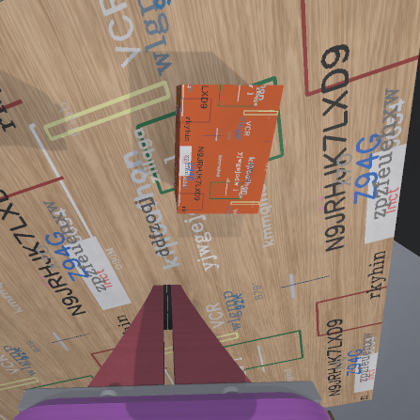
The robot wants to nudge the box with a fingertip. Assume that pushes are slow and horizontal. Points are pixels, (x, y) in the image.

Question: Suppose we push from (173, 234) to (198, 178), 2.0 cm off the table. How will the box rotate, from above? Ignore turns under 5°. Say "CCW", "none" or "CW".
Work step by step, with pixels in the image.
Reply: In the image, it goes mostly up.
The center of mass is at (215, 147).
The push's line passes through the center of mass.
Pushing up, through the center of mass, slides it with almost no turn.
Answer: none
